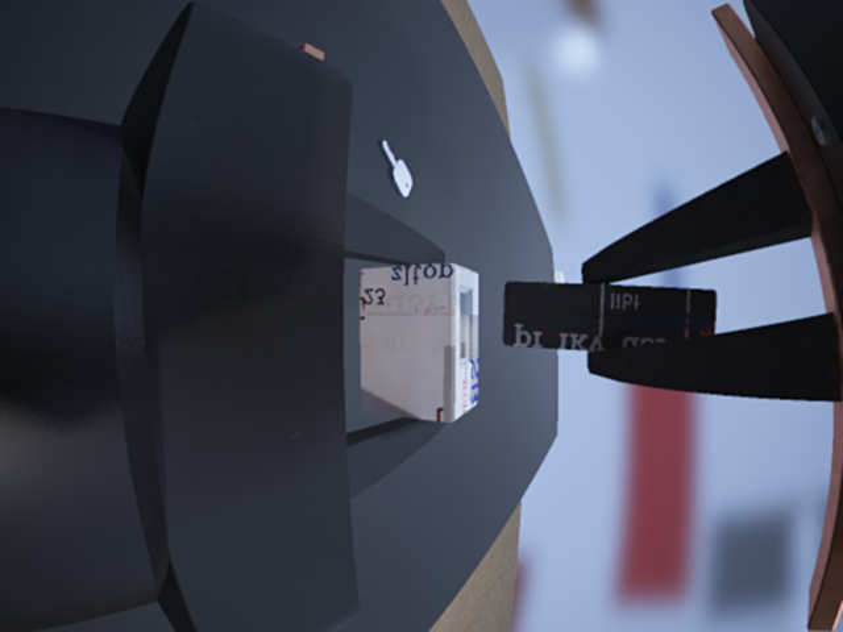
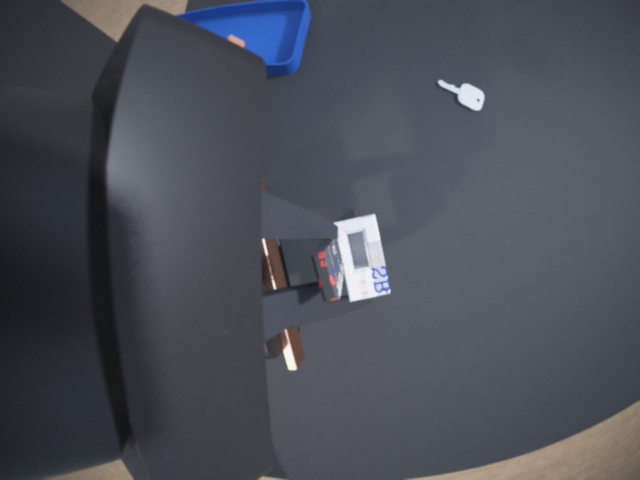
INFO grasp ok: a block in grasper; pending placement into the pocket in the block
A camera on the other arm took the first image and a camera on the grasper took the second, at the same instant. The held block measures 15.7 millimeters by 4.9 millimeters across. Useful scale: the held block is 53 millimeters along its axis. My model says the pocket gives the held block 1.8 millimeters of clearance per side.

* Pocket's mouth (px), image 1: (466, 325)
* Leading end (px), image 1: (504, 312)
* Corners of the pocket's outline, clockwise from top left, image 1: (461, 291), (471, 293), (470, 357), (461, 361)
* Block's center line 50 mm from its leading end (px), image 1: (703, 322)
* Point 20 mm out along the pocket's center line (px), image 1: (535, 326)
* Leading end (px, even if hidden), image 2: (335, 251)
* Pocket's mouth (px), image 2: (358, 250)
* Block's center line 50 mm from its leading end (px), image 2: (325, 275)
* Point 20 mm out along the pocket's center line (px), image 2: (358, 255)
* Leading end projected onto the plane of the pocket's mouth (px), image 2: (337, 248)
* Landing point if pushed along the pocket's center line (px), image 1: (454, 313)
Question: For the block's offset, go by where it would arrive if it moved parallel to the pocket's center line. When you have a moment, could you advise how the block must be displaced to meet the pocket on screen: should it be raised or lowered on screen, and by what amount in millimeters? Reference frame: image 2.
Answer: Lowered, 1.3 mm
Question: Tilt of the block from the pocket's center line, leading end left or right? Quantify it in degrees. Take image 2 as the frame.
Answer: Left, 1°
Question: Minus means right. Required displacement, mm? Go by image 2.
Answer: -10.9 mm
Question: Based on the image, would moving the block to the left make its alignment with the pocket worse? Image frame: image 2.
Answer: Yes
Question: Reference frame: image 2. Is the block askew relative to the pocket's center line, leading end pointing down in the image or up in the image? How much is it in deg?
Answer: Up, 3°
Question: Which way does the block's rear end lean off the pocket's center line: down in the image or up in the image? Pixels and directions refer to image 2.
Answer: Down
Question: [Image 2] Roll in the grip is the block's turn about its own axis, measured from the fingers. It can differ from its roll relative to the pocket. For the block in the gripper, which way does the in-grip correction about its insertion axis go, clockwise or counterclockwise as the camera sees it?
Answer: clockwise
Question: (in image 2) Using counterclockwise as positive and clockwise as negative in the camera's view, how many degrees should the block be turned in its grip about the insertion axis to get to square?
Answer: -14°
